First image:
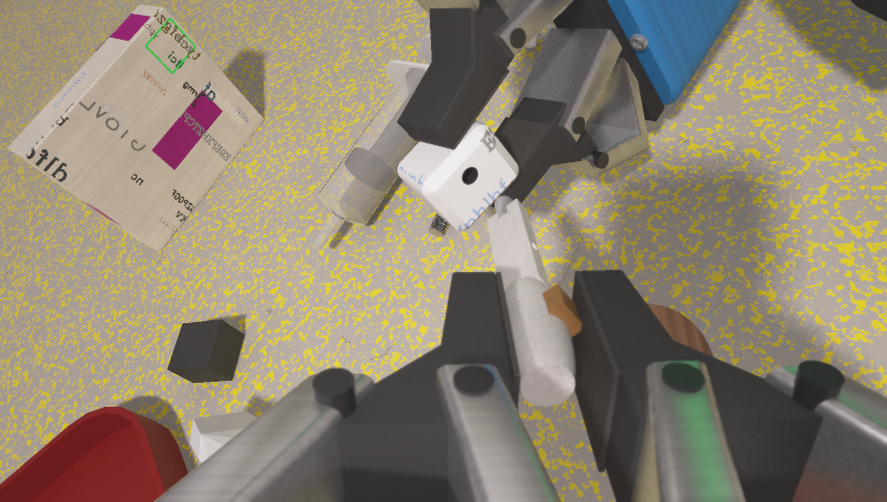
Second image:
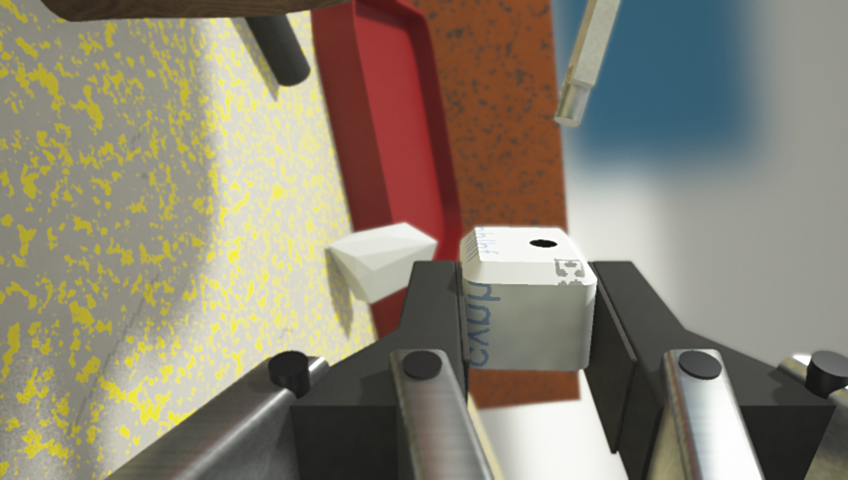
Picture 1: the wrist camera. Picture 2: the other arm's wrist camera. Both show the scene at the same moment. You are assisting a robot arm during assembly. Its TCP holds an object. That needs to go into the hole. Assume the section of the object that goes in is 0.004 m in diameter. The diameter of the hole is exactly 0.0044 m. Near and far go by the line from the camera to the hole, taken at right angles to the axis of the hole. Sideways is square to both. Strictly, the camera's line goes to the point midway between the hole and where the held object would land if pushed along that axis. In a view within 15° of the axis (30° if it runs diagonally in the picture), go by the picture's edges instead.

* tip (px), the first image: (503, 204)
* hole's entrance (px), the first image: (470, 175)
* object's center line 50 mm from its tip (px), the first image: (540, 354)
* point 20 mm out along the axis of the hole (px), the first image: (518, 207)
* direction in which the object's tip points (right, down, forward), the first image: [-0.02, -0.49, 0.87]
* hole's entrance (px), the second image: (543, 243)
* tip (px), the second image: (566, 122)
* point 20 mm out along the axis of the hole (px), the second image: (552, 113)
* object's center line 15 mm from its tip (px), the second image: (595, 28)
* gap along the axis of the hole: 18.6 mm
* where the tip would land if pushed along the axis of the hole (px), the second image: (557, 240)
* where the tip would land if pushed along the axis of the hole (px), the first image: (459, 174)
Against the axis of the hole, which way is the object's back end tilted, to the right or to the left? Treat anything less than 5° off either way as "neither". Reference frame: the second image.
right
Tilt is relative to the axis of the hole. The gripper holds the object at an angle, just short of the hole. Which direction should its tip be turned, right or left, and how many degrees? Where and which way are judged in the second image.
Right, 12 degrees
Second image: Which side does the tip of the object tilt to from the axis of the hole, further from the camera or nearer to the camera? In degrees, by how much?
nearer, 24°
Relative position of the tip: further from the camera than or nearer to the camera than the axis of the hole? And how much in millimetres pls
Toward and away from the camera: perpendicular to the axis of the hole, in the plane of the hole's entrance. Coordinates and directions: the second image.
further, 2.0 mm
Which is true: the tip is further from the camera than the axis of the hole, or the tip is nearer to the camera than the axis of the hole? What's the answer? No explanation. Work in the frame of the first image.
nearer
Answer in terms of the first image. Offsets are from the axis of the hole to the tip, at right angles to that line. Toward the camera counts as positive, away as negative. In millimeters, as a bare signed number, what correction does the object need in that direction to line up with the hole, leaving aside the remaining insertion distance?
-2.7
